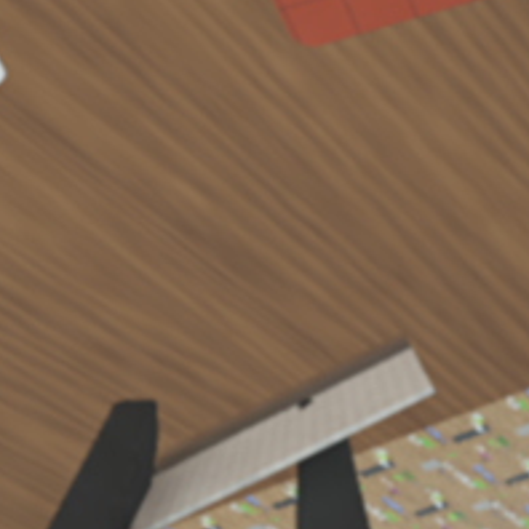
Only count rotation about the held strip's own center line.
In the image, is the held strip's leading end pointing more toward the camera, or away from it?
Away
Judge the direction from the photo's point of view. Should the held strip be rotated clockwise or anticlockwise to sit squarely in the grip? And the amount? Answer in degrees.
26° clockwise
